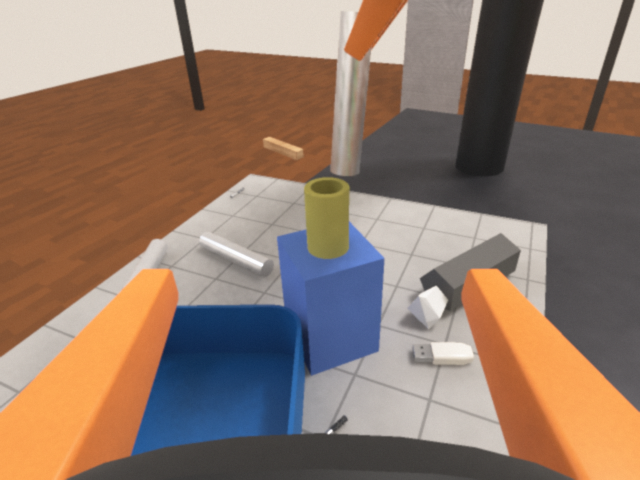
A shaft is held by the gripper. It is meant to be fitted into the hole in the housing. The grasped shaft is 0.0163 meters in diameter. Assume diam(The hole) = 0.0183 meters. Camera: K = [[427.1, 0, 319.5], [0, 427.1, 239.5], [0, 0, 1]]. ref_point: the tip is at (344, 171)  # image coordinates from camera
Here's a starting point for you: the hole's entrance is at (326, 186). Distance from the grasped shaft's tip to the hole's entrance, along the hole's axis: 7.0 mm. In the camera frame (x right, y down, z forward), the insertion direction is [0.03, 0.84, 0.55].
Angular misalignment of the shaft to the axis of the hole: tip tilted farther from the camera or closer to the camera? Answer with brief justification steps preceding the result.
Tip at (344, 171)
50 mm back along its center line: (352, 76)
If it were straight, that would be at (344, 78)
The difference has a component of 2.3 px farther from the camera
At about 0.46 px/mm, that's 2.3 / 0.46 = 5.0 mm
Its top leans asin(5.0 / 50) = 6° that way, so its tip points closer to the camera
Final answer: closer
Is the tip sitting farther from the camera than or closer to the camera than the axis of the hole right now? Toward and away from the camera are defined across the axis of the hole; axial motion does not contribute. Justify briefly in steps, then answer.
Tip at (344, 171), hole at (326, 186)
Gap along the axis ≈ 7.0 mm
Pushed straight in, it lands at (344, 182)
Its miss has a component of 3.8 px farther from the camera
Scale that way ≈ 0.78 px/mm
Offset = 3.8 / 0.78 = 4.9 mm
Final answer: farther
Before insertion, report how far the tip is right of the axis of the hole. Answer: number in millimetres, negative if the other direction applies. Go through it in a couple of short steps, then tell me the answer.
Tip at (344, 171), hole at (326, 186)
Gap along the axis ≈ 7.0 mm
Pushed straight in, it lands at (344, 182)
Its miss has a component of 18.3 px right
Scale that way ≈ 1.77 px/mm
Offset = 18.3 / 1.77 = 10.3 mm
Final answer: 10.3
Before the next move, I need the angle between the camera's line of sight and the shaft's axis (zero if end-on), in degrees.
72°
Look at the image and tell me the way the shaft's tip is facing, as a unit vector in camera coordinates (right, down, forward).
[-0.05, 0.89, 0.46]
